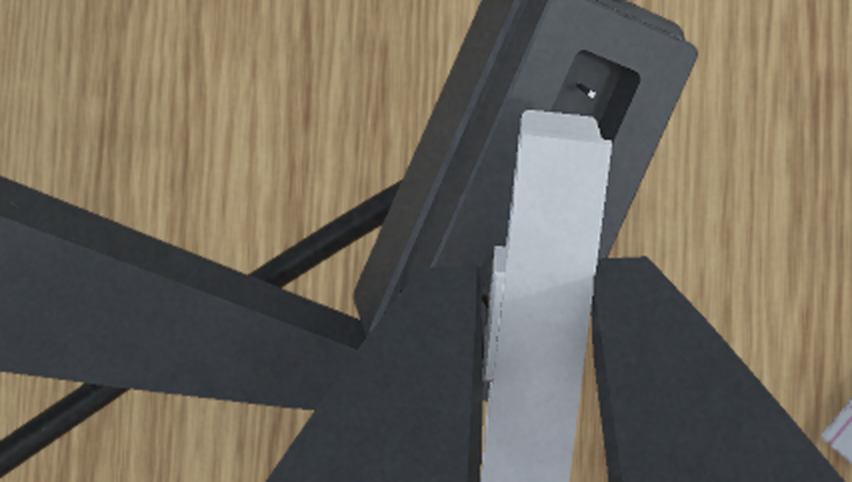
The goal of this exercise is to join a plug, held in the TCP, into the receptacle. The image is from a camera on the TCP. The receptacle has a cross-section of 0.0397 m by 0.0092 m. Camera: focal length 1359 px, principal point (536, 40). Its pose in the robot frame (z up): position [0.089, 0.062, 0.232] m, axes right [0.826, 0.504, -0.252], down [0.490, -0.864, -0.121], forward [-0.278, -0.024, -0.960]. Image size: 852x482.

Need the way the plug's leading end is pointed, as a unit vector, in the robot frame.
[-0.36, 0.09, -0.93]
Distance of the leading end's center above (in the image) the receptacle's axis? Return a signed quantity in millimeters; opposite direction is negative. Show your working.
Leading end at (539, 279), receptacle at (546, 207)
Gap along the axis ≈ 12.7 mm
Pushed straight in, it lands at (513, 244)
Its miss has a component of 33.6 px down in the image
Scale that way ≈ 7.79 px/mm
Offset = 33.6 / 7.79 = 4.3 mm
So: -4.3
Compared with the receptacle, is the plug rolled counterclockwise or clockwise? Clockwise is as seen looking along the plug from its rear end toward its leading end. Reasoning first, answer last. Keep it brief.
Across its leading end, its midline runs from (502, 275) to (576, 283)
Matched to the receptacle, that would run from (505, 264) to (573, 294)
So it's rolled about 18° counterclockwise
So: counterclockwise
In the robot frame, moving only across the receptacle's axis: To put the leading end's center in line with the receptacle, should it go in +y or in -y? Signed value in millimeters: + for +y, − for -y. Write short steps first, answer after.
Move right ≈ 4.2 mm, along [0.71, 0.52, -0.48]
Move down in the image ≈ -4.3 mm, along [0.43, -0.85, -0.29]
y: 4.2 × 0.52 + -4.3 × -0.85 = 5.8 mm
So: +5.8
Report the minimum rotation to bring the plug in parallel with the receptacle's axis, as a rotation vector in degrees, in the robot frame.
[-4, 13, 3]
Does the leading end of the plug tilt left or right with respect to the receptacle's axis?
right
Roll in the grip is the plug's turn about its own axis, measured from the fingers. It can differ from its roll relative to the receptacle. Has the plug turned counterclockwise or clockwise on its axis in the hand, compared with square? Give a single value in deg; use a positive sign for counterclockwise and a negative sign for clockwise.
-9
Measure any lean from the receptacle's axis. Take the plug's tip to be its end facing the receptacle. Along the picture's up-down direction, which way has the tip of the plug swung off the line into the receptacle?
Downward
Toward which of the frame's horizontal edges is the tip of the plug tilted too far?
Toward the bottom edge
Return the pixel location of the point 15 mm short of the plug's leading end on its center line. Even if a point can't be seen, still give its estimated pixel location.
(542, 325)
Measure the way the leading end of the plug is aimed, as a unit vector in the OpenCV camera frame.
[-0.02, -0.14, 0.99]
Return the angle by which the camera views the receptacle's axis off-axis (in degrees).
23 degrees
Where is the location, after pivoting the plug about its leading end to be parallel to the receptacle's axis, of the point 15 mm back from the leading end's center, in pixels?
(577, 329)
